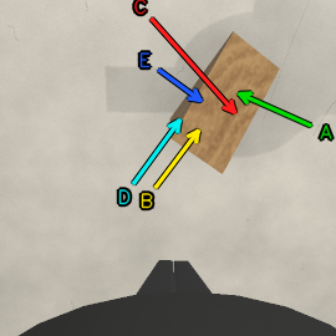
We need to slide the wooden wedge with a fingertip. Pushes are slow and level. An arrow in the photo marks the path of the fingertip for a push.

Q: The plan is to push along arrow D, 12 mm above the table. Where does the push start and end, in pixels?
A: From (133, 183) to (179, 120)

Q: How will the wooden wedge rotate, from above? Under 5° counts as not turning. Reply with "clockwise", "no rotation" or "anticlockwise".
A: clockwise
